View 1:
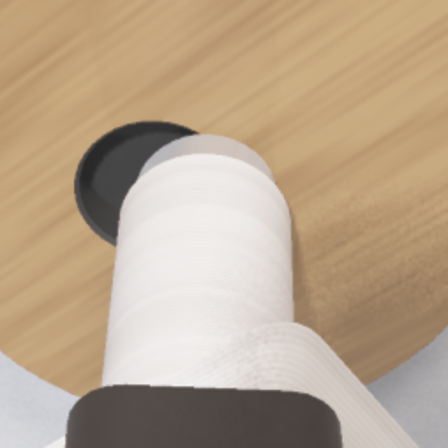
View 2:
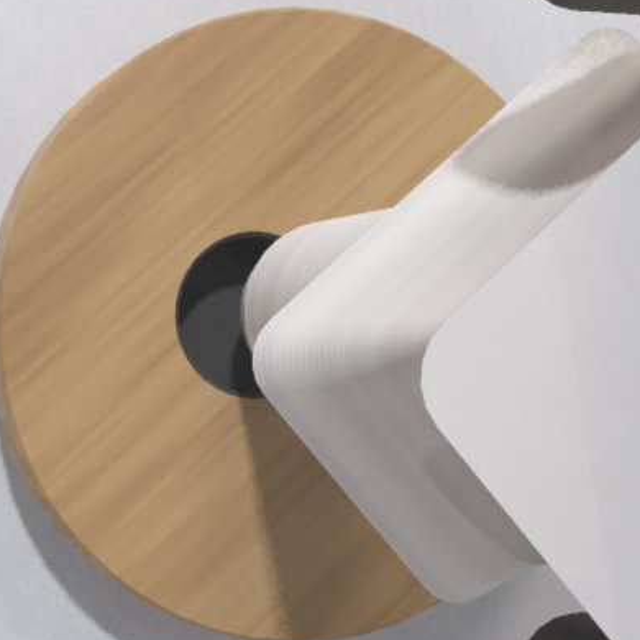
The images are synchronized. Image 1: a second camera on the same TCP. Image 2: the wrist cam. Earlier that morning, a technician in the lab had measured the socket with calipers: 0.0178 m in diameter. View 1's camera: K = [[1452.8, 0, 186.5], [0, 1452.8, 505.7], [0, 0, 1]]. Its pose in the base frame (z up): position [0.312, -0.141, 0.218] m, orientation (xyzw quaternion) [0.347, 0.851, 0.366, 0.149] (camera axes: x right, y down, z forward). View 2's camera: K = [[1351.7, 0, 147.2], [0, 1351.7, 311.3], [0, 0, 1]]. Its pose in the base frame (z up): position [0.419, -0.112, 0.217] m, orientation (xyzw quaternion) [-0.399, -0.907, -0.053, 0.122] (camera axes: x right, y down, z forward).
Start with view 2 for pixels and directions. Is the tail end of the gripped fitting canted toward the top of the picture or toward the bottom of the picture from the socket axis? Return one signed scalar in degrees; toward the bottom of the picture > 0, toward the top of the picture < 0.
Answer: 0
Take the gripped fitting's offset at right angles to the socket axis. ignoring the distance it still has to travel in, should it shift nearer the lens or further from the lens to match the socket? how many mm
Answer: nearer the lens, 6.2 mm
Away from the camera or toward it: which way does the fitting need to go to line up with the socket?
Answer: toward
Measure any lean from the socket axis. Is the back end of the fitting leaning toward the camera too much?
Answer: Yes
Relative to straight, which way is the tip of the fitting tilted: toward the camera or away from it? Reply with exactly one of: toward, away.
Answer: away
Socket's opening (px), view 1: [153, 190]
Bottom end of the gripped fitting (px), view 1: [206, 192]
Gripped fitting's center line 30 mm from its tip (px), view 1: [199, 358]
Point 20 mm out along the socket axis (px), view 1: [150, 296]
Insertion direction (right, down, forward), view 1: [0.00, -0.73, 0.69]
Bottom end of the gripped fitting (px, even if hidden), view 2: [308, 312]
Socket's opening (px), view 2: [255, 314]
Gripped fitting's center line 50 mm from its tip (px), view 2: [531, 310]
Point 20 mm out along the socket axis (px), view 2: [324, 315]
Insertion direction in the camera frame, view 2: [-0.26, 0.00, 0.96]
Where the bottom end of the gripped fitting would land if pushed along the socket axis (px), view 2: [307, 312]
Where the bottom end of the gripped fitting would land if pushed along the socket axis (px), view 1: [206, 190]
